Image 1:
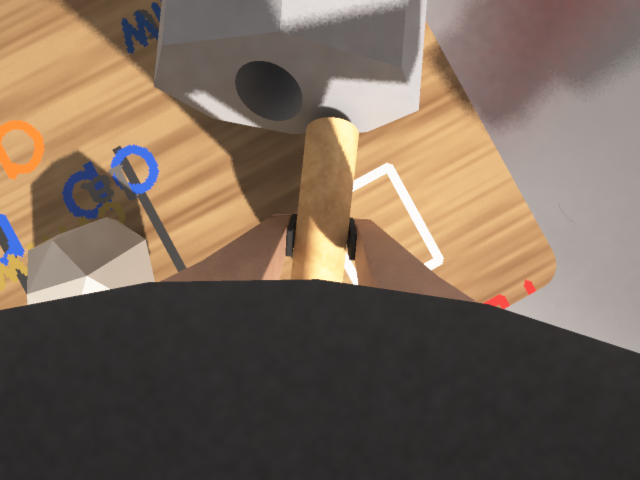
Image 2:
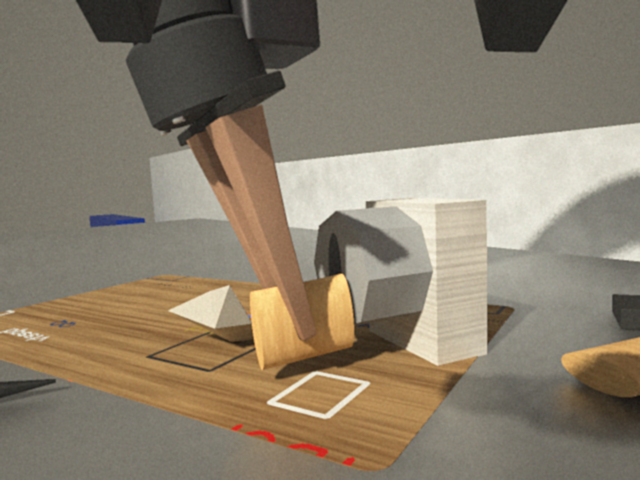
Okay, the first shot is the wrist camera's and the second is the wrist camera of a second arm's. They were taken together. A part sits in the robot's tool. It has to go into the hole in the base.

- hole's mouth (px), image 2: [334, 268]
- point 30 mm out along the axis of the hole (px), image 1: [259, 221]
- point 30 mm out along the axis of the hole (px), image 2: [282, 275]
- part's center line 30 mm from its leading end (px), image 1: [321, 239]
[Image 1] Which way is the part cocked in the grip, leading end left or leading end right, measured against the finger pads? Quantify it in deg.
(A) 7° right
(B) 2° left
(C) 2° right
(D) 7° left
C
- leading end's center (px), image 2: [346, 310]
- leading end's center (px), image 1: [332, 134]
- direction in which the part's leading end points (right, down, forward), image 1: [0.11, -0.99, -0.03]
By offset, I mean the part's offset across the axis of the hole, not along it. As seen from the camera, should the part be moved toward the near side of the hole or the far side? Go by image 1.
near
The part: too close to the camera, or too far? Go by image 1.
Too far
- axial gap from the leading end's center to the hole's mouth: 2.5 mm
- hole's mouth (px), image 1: [270, 96]
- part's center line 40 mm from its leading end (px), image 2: [271, 327]
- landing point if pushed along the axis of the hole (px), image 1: [333, 125]
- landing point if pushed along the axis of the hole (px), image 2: [350, 309]
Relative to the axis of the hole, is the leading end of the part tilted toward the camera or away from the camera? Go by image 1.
toward
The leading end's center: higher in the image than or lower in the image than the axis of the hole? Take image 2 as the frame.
lower
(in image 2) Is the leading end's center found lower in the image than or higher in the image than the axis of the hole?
lower
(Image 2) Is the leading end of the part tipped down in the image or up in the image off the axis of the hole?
up
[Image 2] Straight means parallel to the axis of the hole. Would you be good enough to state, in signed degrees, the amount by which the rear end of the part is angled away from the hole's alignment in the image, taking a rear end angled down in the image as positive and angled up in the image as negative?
+3°
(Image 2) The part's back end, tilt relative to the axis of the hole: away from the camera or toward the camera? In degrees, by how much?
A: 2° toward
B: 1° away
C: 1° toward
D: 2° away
D
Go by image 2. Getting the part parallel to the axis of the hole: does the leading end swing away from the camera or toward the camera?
away
